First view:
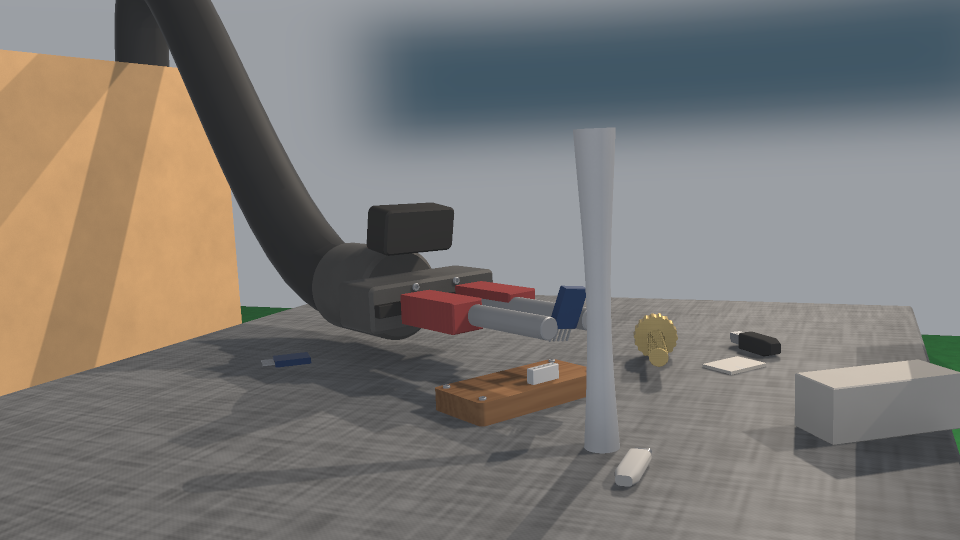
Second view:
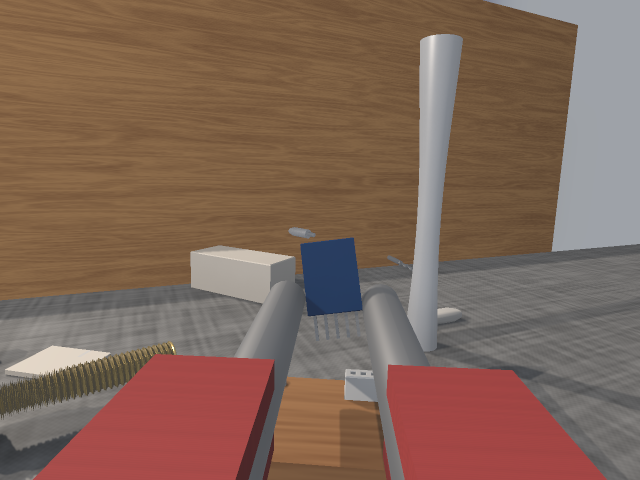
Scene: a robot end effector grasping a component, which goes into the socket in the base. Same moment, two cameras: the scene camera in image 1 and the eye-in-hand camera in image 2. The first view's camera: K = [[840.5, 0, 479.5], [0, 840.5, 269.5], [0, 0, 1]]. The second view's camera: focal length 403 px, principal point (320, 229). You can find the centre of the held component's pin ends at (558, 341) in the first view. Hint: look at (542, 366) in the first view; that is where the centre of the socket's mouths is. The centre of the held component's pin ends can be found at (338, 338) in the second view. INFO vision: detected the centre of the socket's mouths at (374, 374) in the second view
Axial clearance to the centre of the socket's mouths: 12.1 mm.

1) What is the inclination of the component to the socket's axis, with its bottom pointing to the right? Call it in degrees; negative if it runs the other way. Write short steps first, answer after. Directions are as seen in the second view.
Bottom at (338, 338)
30 mm back along its center line: (328, 249)
If it were straight, that would be at (341, 250)
The difference has a component of 15.1 px to the left
At about 2.98 px/mm, that's 15.1 / 2.98 = 5.1 mm
Its back end leans asin(5.1 / 30) = 10° that way, so its bottom points to the right
So: 10
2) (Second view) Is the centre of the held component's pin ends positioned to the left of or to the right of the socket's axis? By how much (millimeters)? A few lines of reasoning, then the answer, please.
Bottom at (338, 338), socket at (374, 374)
Gap along the axis ≈ 12.1 mm
Pushed straight in, it lands at (337, 372)
Its miss has a component of 37.0 px to the left
Scale that way ≈ 2.96 px/mm
Offset = 37.0 / 2.96 = 12.5 mm
So: left, 12.5 mm
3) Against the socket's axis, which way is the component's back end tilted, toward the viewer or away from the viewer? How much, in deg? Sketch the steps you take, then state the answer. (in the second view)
If it were straight, the component would be seen about 66° from end-on
It's seen about 83° from end-on
Its back end leans 83 - 66 = 17° away from the viewer, so its bottom points toward the viewer
So: away, 17 degrees
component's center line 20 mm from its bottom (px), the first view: (568, 308)
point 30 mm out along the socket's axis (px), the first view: (540, 313)
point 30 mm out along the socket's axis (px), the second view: (378, 288)
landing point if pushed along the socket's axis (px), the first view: (558, 361)
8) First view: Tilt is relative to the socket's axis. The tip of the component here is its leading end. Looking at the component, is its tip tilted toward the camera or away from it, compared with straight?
away
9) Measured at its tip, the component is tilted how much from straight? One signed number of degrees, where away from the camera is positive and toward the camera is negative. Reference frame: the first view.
+6°
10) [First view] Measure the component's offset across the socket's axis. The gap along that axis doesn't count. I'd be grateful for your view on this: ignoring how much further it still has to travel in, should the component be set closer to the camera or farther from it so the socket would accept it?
closer
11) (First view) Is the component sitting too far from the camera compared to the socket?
Yes
